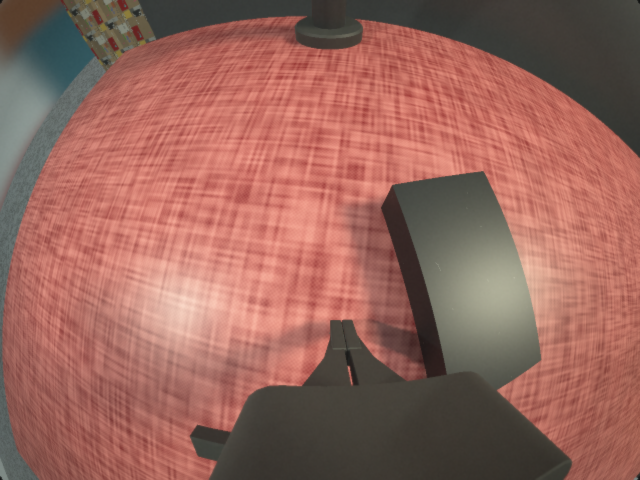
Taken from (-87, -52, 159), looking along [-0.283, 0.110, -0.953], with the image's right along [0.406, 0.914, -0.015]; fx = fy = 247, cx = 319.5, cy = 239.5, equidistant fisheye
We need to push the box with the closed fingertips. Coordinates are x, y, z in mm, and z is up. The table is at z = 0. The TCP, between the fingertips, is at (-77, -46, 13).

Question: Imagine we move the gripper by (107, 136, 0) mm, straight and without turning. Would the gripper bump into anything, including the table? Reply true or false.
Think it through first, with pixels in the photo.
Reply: Path of the gripper's tip: (341, 327) to (547, 353)
Height above the table: 13 mm to 13 mm
After 48 mm, a finger hits the box at (426, 335).
Answer: true
